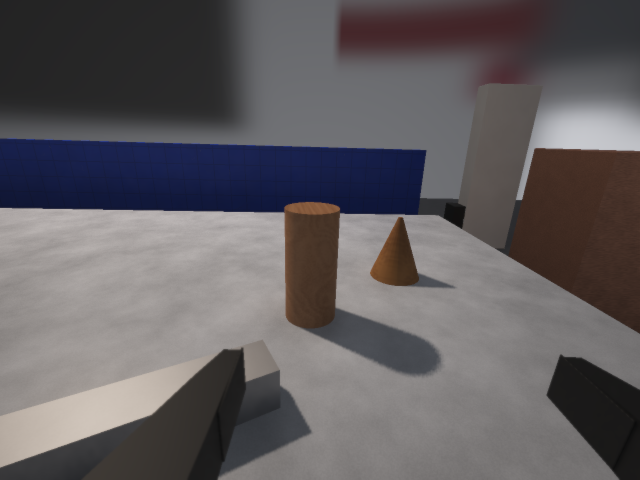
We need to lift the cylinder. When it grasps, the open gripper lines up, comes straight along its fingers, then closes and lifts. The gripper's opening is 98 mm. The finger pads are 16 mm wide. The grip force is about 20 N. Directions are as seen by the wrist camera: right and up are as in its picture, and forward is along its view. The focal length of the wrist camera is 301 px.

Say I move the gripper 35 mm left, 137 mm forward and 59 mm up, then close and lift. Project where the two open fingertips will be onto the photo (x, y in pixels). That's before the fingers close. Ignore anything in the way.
(243, 216) and (370, 219)

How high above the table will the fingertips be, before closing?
86 mm

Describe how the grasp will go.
It's held firmly, and lifts cleanly.
